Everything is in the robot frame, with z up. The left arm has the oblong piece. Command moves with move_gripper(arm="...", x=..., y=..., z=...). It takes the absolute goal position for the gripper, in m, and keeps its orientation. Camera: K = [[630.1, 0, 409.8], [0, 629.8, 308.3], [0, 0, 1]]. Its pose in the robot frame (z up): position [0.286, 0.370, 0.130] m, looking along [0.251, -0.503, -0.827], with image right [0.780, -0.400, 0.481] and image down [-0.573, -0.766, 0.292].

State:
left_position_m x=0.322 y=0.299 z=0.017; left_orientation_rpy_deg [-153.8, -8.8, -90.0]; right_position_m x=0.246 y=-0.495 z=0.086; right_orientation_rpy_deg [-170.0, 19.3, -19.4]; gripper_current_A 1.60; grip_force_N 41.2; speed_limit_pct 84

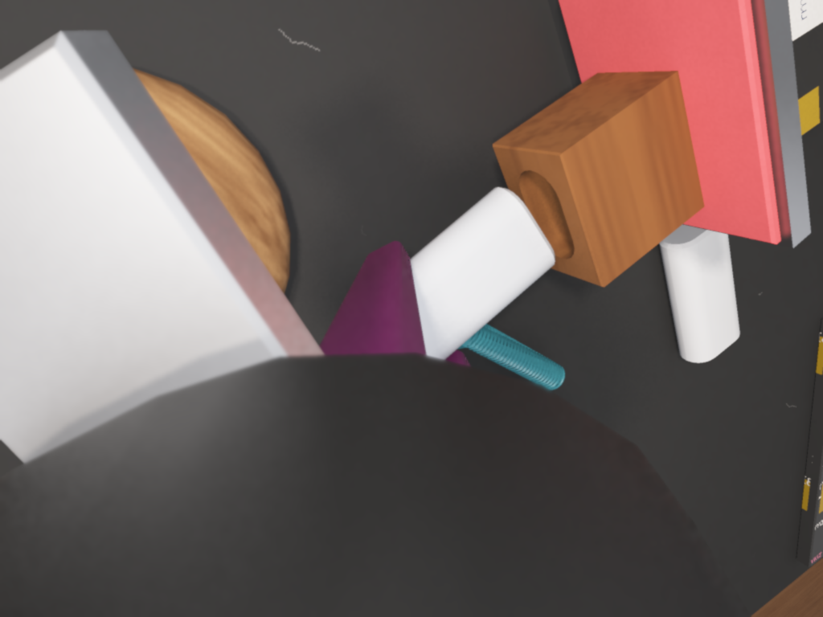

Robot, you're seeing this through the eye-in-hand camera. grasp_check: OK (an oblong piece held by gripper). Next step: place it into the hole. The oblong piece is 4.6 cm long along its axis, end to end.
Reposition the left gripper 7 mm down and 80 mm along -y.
move_gripper(arm="left", x=0.322, y=0.219, z=0.010)
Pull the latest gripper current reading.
1.60 A
